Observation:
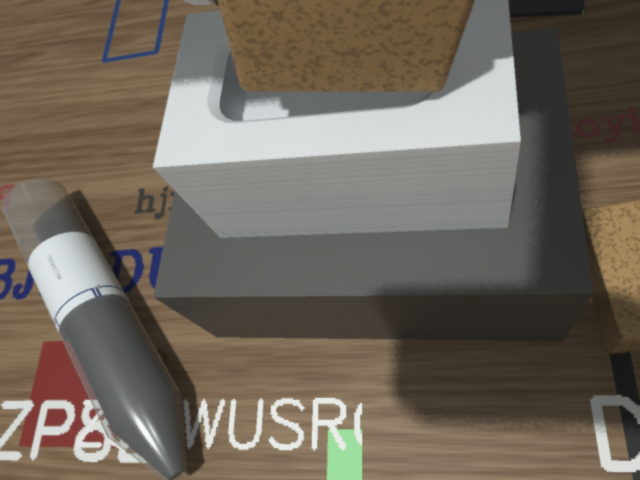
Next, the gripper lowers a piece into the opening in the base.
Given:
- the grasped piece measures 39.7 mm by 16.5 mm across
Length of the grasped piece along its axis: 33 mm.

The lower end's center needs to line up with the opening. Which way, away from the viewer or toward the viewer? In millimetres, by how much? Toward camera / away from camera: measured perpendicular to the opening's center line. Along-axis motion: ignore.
Away, 8.2 mm
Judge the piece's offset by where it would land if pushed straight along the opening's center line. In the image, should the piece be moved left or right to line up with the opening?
Left
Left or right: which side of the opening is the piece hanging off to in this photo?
right
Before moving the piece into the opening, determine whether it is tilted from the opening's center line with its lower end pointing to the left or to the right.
Left
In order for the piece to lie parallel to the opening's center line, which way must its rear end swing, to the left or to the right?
Left
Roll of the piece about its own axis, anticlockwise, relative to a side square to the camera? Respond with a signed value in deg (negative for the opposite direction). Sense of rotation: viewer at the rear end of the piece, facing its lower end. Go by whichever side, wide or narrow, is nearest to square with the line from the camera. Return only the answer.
2
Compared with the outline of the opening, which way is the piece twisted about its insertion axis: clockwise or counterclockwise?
It's twisted counterclockwise.
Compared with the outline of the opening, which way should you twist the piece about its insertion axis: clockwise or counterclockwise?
Twist it clockwise.
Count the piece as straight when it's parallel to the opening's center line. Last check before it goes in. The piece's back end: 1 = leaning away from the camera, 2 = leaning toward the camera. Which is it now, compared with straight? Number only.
2
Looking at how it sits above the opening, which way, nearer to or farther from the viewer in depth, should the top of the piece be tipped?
Away from the viewer
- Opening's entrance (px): (320, 62)
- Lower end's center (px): (341, 56)
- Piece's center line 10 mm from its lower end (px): (343, 21)
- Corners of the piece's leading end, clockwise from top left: (243, 21), (440, 21), (445, 93), (238, 92)
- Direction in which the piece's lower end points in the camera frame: [0.01, 0.30, 0.95]
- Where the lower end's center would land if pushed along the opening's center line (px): (349, 83)
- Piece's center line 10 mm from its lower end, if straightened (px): (330, 17)
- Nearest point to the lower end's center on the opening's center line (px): (311, 35)
